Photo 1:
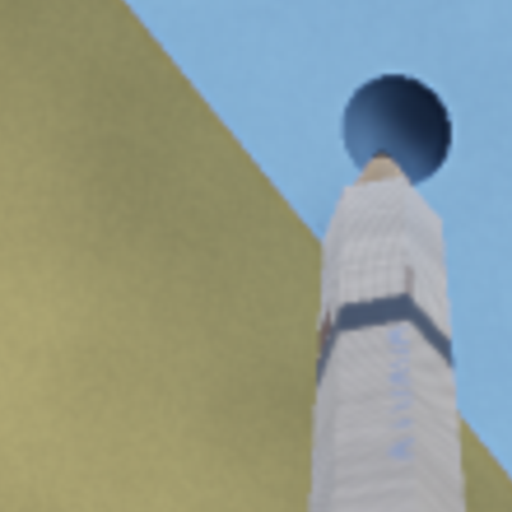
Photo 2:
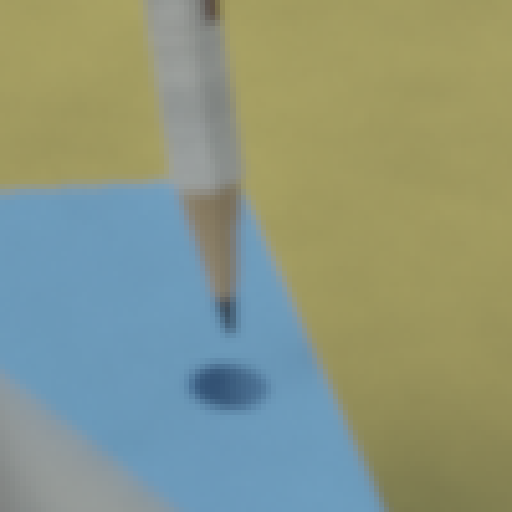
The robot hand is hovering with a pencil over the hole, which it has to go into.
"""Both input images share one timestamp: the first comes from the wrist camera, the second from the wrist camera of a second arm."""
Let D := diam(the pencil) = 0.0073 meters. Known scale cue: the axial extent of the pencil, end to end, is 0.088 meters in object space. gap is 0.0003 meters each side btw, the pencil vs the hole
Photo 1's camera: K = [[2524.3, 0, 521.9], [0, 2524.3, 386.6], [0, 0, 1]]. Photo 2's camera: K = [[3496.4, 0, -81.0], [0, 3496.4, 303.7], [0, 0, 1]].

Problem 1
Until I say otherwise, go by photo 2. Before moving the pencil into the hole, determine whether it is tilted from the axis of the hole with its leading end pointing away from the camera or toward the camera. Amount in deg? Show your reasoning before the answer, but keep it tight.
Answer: If it were straight, the pencil would be seen about 57° from end-on
It's seen about 70° from end-on
Its back end leans 70 - 57 = 13° away from the camera, so its leading end points toward the camera
So: Toward, 13°

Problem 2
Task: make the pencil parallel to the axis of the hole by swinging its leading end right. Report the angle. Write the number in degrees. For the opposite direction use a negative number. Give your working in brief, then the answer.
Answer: Leading end at (230, 332)
20 mm back along its center line: (200, 131)
If it were straight, that would be at (246, 148)
The difference has a component of 47.0 px left
At about 10.95 px/mm, that's 47.0 / 10.95 = 4.3 mm
Its back end leans asin(4.3 / 20) = 12° that way, so its leading end points right
So: -12

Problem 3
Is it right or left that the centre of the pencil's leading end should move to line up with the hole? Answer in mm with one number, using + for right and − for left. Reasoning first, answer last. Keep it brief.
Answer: Leading end at (230, 332), hole at (228, 386)
Gap along the axis ≈ 5.6 mm
Pushed straight in, it lands at (226, 381)
Its miss has a component of 3.1 px left
Scale that way ≈ 10.59 px/mm
Offset = 3.1 / 10.59 = 0.3 mm
So: 0.3
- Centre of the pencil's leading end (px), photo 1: (381, 155)
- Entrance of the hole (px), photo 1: (396, 131)
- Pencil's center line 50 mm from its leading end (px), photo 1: (385, 467)
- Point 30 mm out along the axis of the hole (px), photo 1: (252, 230)
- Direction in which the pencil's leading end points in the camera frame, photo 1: [-0.06, -0.38, 0.92]
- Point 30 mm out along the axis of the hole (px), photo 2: (252, 110)
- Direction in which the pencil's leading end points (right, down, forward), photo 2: [0.17, 0.93, 0.32]
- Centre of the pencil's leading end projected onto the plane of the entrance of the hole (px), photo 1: (404, 139)

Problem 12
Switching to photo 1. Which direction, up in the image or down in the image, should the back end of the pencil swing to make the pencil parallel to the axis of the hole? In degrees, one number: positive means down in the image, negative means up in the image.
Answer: -6
